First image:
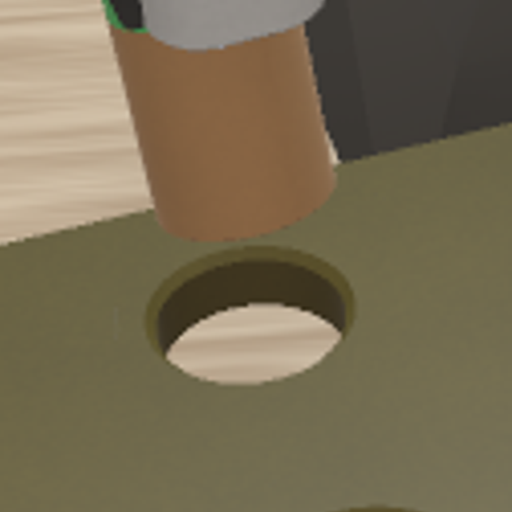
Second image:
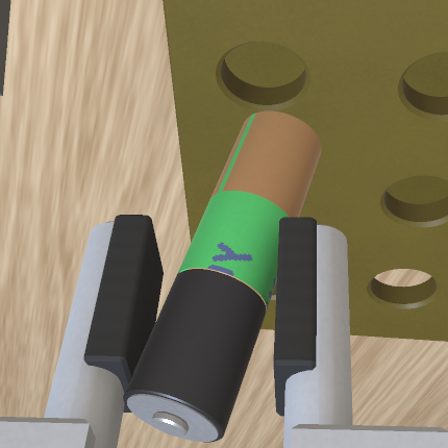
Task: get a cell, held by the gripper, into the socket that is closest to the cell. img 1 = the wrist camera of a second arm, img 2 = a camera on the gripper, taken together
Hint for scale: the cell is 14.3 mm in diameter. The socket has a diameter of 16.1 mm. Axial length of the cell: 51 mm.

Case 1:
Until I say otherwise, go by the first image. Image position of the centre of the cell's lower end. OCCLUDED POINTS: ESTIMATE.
[246, 201]
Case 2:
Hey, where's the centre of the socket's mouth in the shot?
[249, 312]
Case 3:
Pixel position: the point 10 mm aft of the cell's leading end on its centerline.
[219, 83]
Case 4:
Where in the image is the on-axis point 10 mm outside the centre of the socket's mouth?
[238, 216]
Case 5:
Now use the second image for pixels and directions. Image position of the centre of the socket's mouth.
[263, 77]
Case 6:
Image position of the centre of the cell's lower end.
[282, 137]
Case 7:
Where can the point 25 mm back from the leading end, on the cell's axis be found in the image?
[234, 259]
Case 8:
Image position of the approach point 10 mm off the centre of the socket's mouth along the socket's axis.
[258, 116]
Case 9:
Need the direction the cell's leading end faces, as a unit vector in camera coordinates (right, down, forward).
[0.29, -0.70, 0.65]
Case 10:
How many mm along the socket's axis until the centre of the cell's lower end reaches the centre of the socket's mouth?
15 mm
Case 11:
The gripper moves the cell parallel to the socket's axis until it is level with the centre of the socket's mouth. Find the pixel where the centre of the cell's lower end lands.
[287, 79]
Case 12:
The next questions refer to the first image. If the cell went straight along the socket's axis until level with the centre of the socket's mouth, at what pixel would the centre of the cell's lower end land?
[262, 346]
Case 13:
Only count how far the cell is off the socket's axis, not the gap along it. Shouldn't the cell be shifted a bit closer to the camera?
No
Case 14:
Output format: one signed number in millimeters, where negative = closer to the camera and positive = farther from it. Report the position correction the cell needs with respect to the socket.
5
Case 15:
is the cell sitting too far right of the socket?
yes
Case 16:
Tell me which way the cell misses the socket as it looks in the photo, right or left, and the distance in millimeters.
Right, 1 millimeter
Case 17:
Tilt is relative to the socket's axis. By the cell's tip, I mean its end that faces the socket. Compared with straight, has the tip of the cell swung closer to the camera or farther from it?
closer
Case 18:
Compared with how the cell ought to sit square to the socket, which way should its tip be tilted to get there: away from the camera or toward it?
Away from the camera
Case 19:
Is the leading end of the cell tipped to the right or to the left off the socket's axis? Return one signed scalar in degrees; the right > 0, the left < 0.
6
